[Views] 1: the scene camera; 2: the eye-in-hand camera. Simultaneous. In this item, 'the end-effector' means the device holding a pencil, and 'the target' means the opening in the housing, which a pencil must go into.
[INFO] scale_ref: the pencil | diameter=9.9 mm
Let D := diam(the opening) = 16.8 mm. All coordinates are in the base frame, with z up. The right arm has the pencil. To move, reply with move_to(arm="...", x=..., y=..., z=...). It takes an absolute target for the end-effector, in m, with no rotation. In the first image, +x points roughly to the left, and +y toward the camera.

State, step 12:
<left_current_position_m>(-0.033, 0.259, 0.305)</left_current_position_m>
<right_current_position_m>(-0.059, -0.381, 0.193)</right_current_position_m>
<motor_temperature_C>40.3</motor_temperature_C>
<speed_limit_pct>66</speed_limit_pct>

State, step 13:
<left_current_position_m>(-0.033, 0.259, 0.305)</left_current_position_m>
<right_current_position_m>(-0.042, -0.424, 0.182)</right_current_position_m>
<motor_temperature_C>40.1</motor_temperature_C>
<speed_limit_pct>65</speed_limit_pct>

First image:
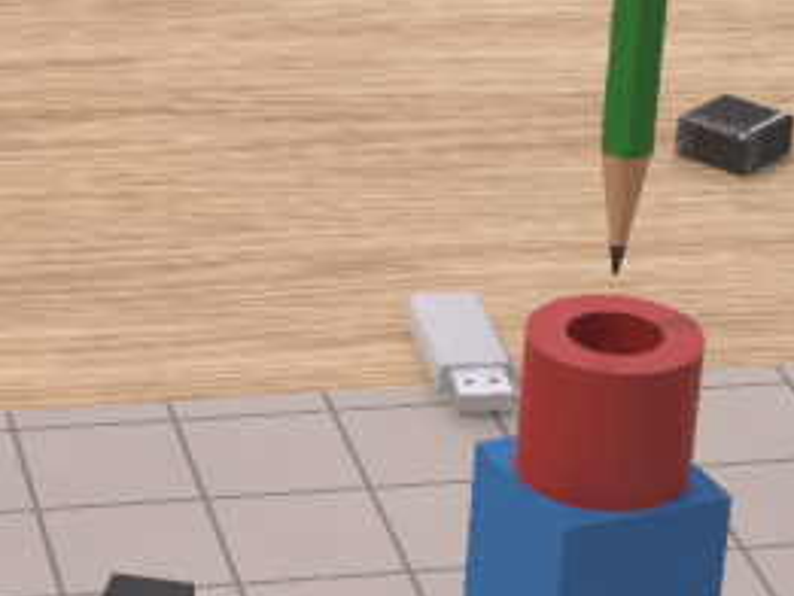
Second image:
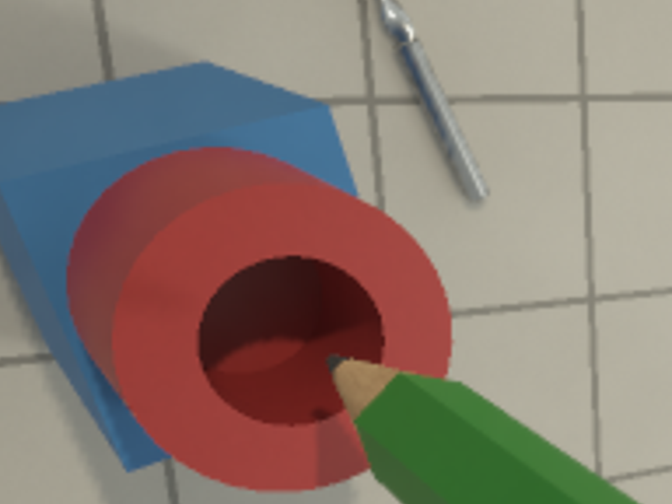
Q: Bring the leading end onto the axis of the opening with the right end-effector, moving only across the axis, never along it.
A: move_to(arm="right", x=-0.043, y=-0.424, z=0.182)
